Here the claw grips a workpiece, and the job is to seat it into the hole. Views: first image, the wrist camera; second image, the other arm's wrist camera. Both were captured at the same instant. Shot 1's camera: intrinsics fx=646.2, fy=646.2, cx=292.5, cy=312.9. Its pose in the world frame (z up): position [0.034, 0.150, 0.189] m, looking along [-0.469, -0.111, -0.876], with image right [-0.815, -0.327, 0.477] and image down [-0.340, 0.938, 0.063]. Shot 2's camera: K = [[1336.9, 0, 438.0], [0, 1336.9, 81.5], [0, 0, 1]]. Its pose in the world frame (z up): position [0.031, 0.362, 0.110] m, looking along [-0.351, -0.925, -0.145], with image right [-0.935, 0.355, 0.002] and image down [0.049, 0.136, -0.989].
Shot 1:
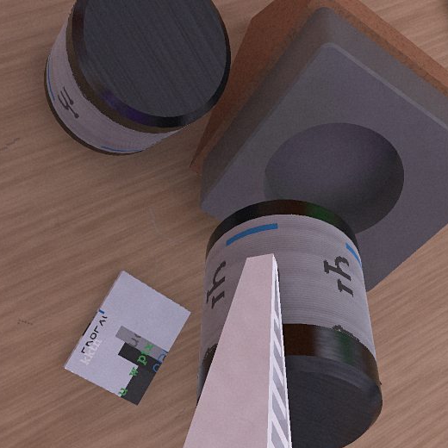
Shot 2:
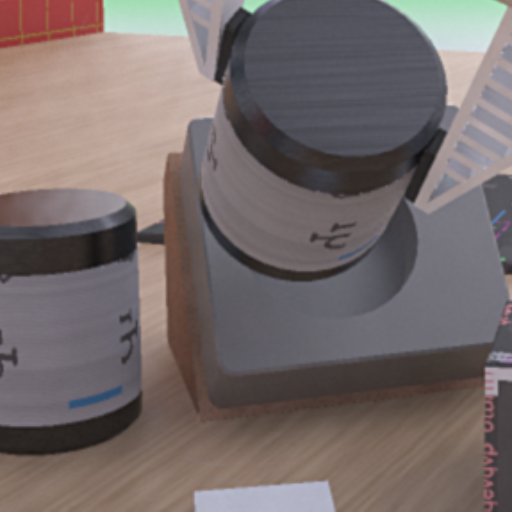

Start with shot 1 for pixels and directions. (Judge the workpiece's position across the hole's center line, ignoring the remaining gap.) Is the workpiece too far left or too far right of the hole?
left
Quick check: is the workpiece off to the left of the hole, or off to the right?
It's off to the left.
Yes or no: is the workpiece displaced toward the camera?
Yes
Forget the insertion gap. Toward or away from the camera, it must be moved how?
Away from the camera
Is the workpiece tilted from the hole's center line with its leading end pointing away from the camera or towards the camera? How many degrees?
Towards, 1°
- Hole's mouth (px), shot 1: (333, 185)
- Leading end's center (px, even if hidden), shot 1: (282, 253)
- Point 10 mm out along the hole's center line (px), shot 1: (336, 208)
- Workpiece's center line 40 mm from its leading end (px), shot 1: (288, 393)
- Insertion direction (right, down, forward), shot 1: [-0.04, -0.75, 0.67]
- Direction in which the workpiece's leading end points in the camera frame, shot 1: [-0.04, -0.76, 0.65]
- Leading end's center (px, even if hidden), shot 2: (293, 197)
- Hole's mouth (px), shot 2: (329, 233)
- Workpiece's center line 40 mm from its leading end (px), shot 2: (336, 88)
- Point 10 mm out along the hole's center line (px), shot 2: (338, 212)
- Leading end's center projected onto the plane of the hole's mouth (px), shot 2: (270, 265)
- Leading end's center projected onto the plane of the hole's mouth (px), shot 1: (279, 176)
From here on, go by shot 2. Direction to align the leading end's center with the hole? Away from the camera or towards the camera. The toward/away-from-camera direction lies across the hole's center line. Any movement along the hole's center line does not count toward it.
Away
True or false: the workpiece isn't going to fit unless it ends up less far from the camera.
False
